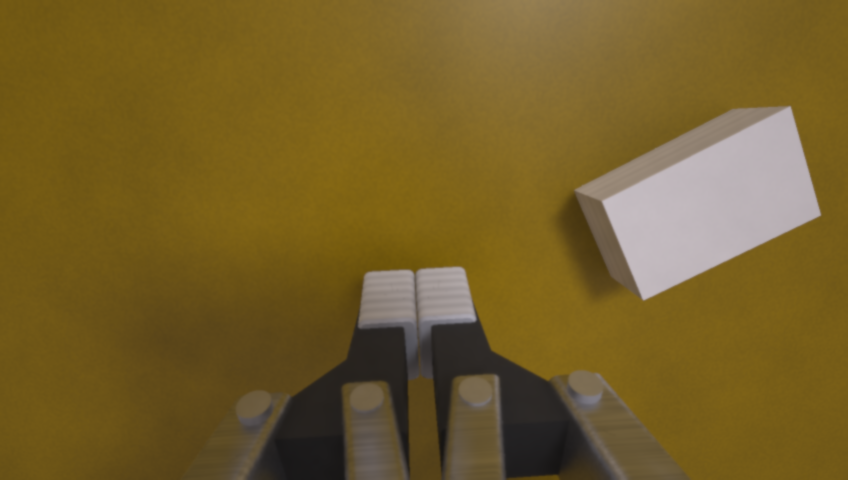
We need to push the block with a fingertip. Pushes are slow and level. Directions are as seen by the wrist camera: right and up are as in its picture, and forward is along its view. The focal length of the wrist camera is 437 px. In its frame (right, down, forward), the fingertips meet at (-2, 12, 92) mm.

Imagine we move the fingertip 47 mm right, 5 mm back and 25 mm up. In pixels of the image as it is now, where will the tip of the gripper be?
(648, 175)

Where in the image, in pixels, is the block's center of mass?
(689, 202)

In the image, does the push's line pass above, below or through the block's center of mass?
Above it

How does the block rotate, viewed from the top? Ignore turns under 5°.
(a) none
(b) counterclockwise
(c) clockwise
c

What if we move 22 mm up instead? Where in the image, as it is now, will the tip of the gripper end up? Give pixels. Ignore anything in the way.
(416, 196)
